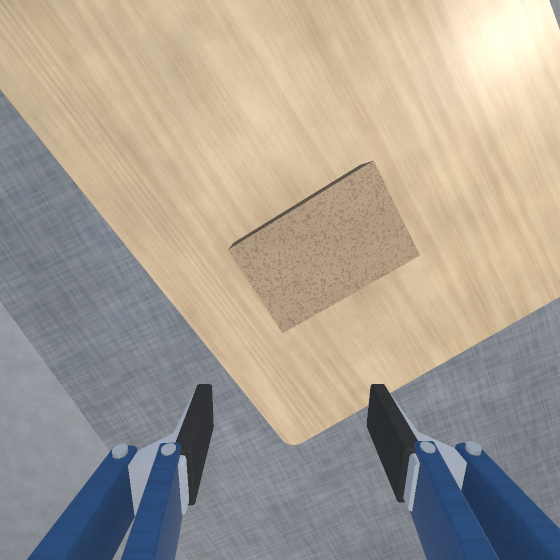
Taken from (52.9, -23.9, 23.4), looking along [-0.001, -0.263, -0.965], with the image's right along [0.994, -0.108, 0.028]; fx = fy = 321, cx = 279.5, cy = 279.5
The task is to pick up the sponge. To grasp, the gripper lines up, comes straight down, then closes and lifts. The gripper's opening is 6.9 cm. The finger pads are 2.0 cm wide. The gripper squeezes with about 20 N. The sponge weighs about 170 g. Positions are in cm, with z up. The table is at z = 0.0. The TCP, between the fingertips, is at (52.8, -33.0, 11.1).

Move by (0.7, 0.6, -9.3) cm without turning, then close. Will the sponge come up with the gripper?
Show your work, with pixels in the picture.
Open fingertips: (244, 314) and (339, 315)
Their height above the table: 1.8 cm
Way in: clear.
The fingers overlap it by 1.1 cm from their tips.
They meet a corner or a slope.
That's too steep for friction to hold.
Answer: No

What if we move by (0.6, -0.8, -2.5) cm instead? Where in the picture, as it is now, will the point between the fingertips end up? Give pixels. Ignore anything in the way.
(300, 387)

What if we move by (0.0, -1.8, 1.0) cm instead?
(296, 456)

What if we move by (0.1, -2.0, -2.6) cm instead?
(294, 406)

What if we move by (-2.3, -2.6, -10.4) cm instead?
(257, 352)
